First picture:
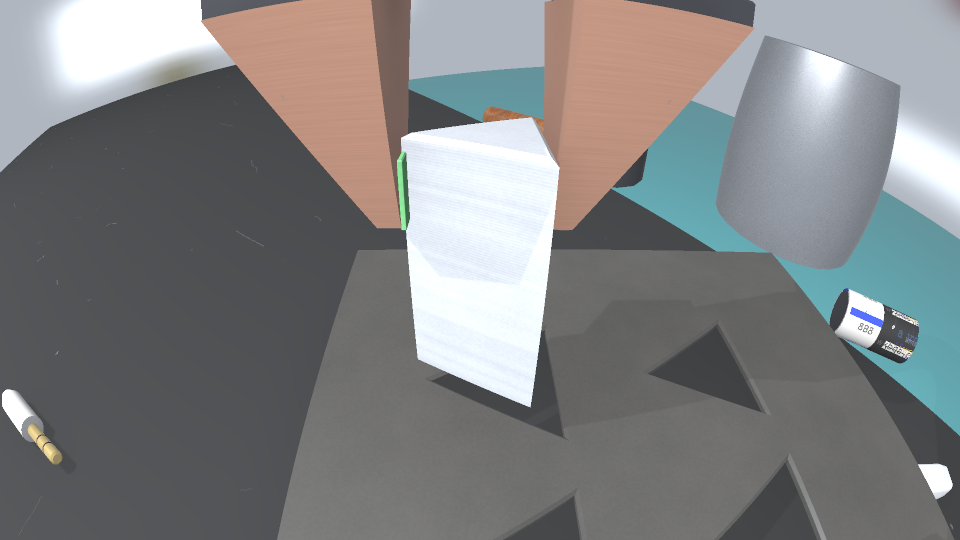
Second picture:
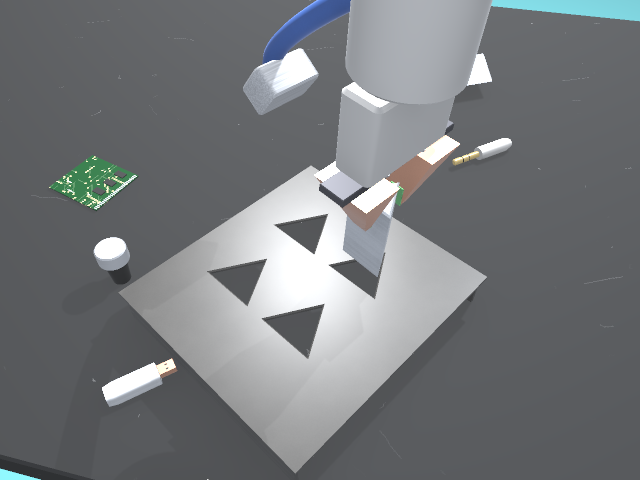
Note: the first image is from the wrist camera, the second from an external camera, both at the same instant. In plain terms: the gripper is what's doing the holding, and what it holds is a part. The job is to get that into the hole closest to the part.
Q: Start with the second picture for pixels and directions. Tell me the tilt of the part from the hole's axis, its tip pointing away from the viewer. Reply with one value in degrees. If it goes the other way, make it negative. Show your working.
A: Tip at (368, 257)
30 mm back along its center line: (373, 230)
If it were straight, that would be at (371, 229)
The difference has a component of 1.1 px toward the viewer
At about 1.02 px/mm, that's 1.1 / 1.02 = 1.1 mm
Its tail end leans asin(1.1 / 30) = 2° that way, so its tip points away from the viewer
Answer: 2

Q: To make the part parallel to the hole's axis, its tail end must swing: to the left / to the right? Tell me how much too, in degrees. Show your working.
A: Tip at (368, 257)
30 mm back along its center line: (373, 230)
If it were straight, that would be at (371, 229)
The difference has a component of 2.0 px to the right
At about 1.42 px/mm, that's 2.0 / 1.42 = 1.4 mm
Its tail end leans asin(1.4 / 30) = 3° that way, so its tip points to the left
Answer: Left, 3°

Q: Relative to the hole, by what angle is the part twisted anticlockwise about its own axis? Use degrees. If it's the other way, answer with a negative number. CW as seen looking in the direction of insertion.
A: -1

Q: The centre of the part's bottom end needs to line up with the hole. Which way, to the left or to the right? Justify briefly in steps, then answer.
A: Tip at (368, 257), hole at (362, 271)
Gap along the axis ≈ 8.8 mm
Pushed straight in, it lands at (367, 264)
Its miss has a component of 4.4 px to the right
Scale that way ≈ 1.32 px/mm
Offset = 4.4 / 1.32 = 3.3 mm
Answer: Left

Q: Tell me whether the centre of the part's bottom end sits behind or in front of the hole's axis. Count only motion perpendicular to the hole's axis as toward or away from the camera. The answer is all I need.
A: Behind

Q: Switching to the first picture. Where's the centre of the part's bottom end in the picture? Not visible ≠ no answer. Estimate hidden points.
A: (489, 363)

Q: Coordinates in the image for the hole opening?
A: (514, 377)

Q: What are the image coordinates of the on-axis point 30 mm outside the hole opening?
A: (521, 302)

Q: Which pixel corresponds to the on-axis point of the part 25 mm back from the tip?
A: (491, 291)

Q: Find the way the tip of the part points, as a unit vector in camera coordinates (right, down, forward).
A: [-0.02, 0.83, 0.55]

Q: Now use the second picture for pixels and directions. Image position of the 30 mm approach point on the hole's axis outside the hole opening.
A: (365, 244)

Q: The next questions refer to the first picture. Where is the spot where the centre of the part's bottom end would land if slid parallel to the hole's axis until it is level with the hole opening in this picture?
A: (488, 382)

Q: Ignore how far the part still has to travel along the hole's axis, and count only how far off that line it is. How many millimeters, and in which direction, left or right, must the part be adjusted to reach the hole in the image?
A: 7.6 mm, right

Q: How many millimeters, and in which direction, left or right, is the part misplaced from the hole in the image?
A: 7.6 mm, left
